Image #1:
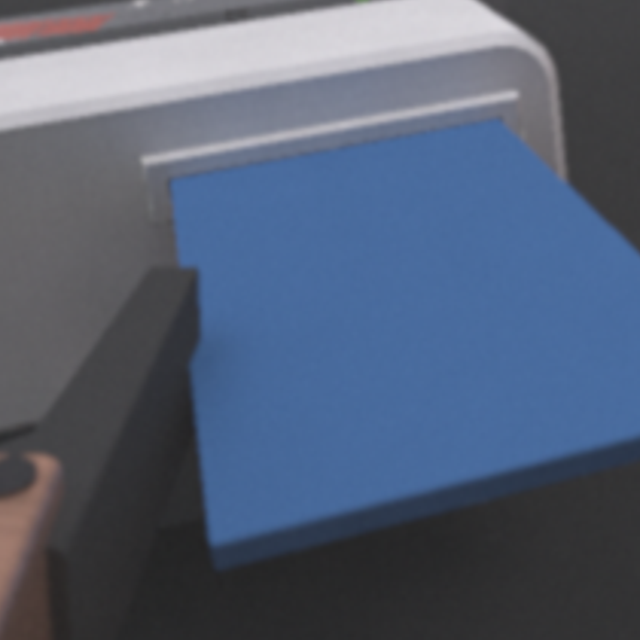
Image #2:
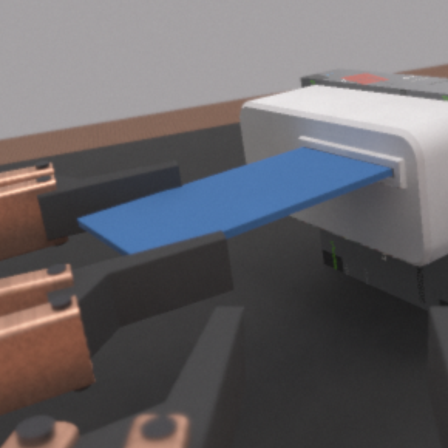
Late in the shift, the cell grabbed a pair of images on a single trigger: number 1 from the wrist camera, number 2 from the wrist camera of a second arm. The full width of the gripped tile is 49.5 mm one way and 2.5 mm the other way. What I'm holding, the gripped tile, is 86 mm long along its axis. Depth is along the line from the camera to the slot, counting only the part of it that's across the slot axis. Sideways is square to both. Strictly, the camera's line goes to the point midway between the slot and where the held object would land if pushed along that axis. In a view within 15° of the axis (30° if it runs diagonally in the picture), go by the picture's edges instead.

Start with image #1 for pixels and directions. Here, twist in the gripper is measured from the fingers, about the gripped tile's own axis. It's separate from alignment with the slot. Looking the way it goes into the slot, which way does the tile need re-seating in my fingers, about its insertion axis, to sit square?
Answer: Clockwise
